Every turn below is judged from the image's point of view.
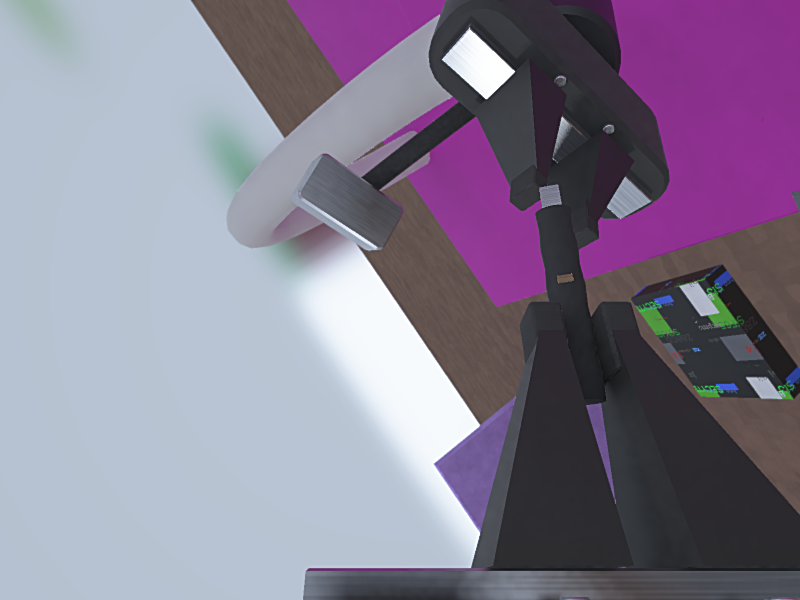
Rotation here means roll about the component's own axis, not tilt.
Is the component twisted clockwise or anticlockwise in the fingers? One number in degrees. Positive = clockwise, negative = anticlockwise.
-17
